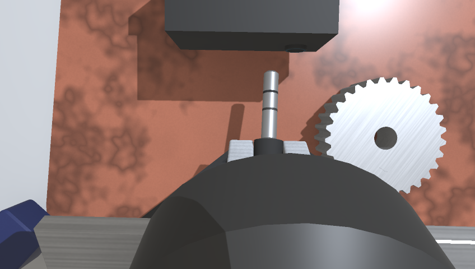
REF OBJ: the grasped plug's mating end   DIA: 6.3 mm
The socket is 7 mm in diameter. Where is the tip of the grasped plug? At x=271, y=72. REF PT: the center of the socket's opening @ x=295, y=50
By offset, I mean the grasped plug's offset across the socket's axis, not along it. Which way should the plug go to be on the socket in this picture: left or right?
right
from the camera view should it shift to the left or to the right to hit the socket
to the right
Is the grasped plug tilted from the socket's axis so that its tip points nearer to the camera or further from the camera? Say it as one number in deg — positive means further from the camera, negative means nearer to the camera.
15
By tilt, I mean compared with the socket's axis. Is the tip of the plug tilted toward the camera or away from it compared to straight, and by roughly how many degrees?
Away from the camera, 15°
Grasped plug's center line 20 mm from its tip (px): x=269, y=117
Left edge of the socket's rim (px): x=287, y=50
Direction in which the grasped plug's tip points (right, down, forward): [0.06, -0.98, 0.20]
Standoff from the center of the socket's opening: 9 mm
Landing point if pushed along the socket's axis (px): x=271, y=50
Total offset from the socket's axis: 10 mm
